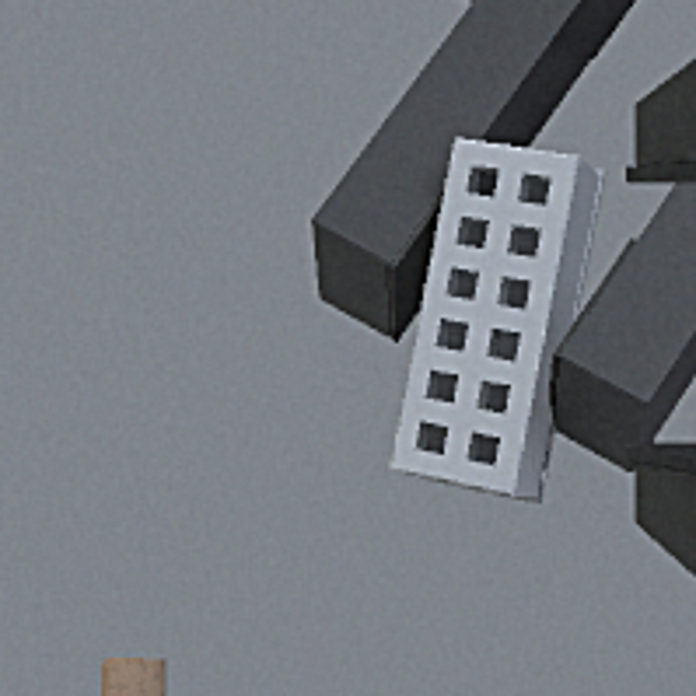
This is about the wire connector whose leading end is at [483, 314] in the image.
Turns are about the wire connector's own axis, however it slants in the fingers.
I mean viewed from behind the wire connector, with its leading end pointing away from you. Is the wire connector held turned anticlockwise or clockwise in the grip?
Clockwise
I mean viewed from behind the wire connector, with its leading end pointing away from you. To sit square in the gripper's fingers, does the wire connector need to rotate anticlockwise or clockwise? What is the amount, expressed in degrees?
Anticlockwise, 18.0°
